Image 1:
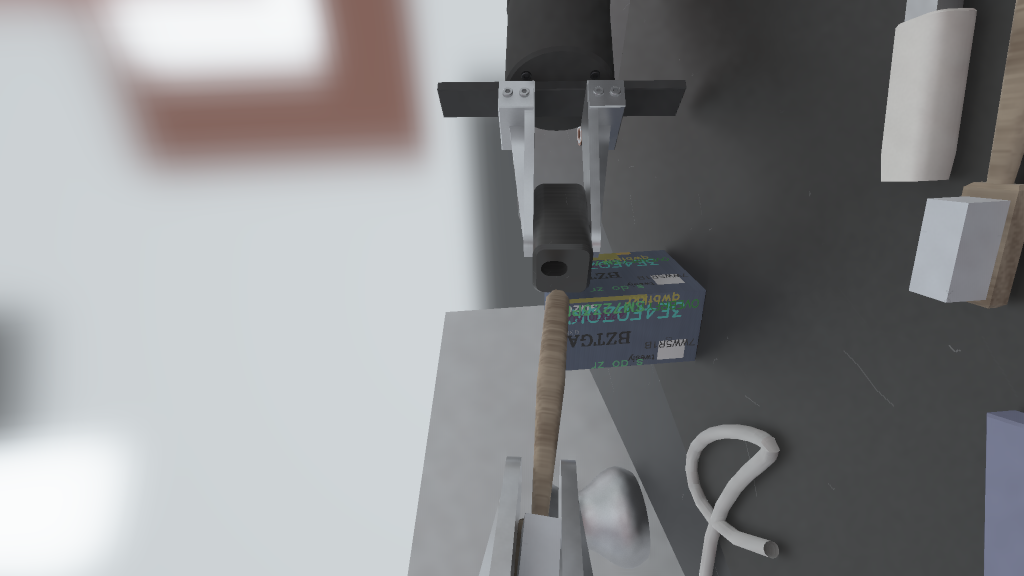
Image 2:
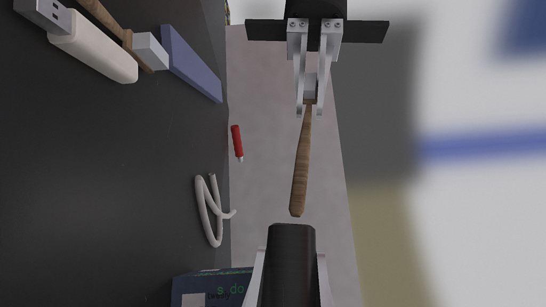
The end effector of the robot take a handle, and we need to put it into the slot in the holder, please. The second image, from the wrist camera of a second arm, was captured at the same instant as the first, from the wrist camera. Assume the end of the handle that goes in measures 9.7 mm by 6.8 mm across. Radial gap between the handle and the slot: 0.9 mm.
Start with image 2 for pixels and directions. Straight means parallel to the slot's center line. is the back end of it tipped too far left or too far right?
right

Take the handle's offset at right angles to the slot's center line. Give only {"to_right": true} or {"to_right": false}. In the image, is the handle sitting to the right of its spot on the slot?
{"to_right": false}

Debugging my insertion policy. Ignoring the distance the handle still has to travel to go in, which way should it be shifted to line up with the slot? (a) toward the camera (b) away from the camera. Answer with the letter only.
a

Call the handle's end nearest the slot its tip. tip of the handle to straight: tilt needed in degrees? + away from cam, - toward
-4°

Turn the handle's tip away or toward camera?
toward
